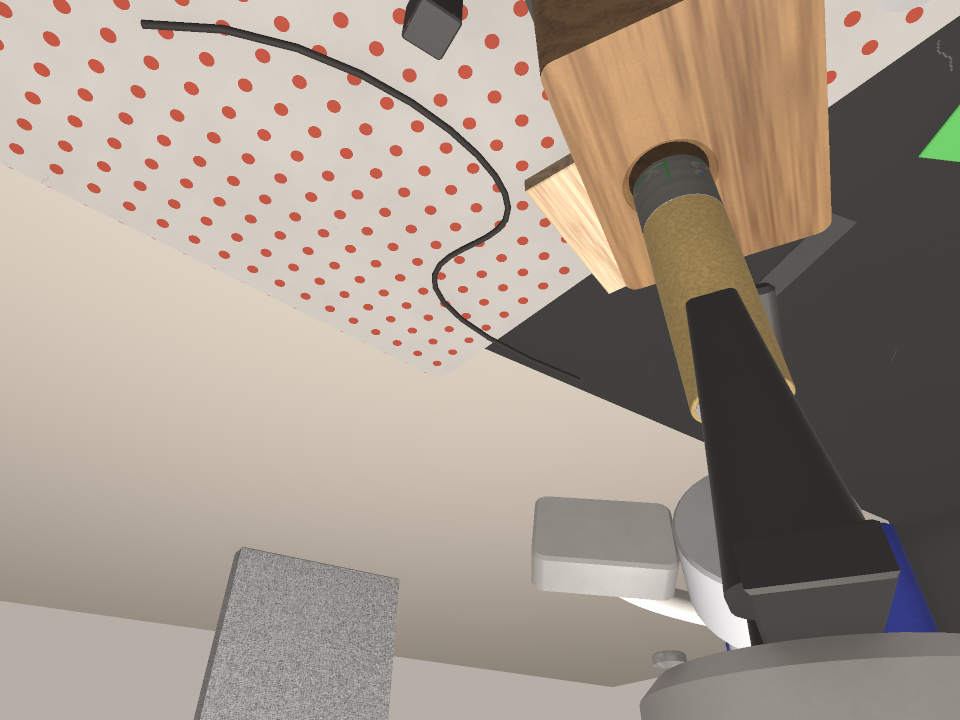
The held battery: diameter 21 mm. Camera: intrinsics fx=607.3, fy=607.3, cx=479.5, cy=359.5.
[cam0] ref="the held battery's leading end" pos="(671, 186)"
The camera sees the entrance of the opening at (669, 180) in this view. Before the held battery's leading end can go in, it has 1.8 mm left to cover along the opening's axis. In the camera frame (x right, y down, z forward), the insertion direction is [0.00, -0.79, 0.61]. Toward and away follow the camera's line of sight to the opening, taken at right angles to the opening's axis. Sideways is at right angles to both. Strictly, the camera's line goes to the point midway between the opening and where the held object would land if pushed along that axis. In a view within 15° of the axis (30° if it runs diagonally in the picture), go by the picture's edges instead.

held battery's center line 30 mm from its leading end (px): (696, 265)
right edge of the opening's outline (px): (710, 165)
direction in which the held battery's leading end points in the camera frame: [-0.03, -0.82, 0.58]
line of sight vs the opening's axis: 39°
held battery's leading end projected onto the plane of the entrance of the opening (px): (669, 181)
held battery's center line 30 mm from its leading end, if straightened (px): (694, 261)
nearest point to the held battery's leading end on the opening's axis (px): (671, 184)
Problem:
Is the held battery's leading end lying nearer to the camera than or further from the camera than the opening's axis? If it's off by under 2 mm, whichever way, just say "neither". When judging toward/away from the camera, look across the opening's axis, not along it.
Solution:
neither
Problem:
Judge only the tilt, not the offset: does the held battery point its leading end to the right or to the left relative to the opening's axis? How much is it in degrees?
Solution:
left, 1°
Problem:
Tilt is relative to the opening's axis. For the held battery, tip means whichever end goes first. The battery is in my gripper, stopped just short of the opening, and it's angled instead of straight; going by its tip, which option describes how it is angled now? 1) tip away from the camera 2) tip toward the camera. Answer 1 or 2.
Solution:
2
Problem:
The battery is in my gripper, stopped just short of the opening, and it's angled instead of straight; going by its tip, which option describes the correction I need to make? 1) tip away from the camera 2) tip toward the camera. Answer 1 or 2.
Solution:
1
